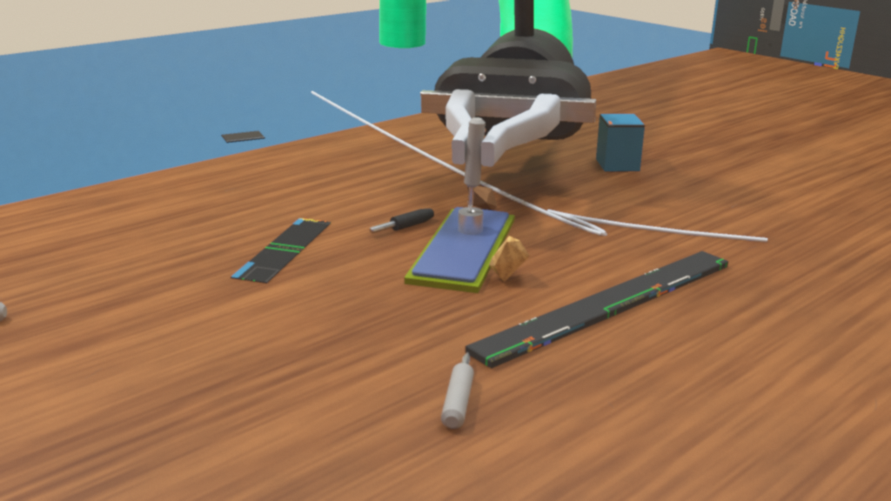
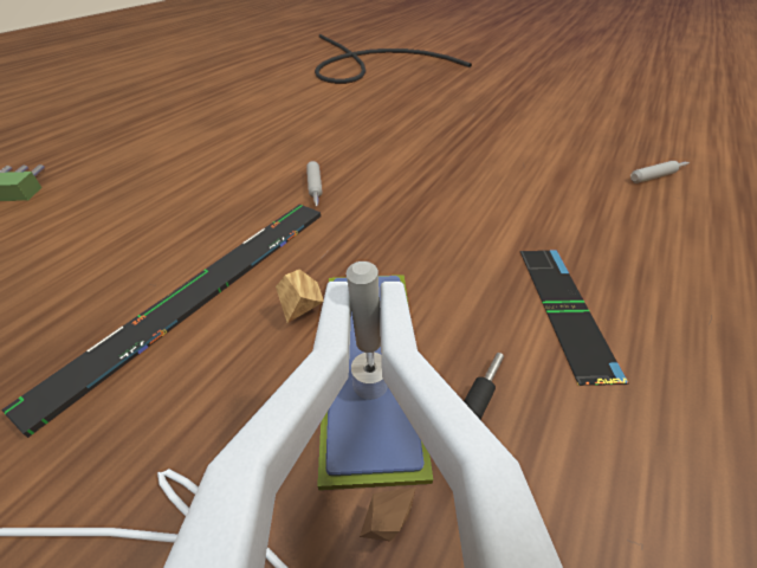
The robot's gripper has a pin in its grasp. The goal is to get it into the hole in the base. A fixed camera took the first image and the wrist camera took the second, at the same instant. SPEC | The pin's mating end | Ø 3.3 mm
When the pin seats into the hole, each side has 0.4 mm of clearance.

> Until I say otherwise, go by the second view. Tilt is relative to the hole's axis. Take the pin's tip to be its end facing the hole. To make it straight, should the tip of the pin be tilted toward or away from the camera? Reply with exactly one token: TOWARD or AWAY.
TOWARD
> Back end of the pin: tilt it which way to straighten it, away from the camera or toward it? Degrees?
Away from the camera, 4°
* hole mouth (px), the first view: (470, 211)
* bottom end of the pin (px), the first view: (469, 211)
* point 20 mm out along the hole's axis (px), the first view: (471, 180)
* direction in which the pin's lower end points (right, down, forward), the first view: [-0.07, 0.93, 0.35]
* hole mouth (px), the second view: (369, 367)
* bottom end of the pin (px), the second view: (371, 366)
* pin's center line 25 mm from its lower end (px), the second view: (367, 330)
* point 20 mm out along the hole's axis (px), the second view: (368, 335)
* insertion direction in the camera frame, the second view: [0.01, 0.72, 0.69]
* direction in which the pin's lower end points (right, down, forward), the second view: [0.04, 0.67, 0.74]
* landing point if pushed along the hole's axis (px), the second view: (371, 367)
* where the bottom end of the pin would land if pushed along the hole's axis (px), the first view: (469, 211)
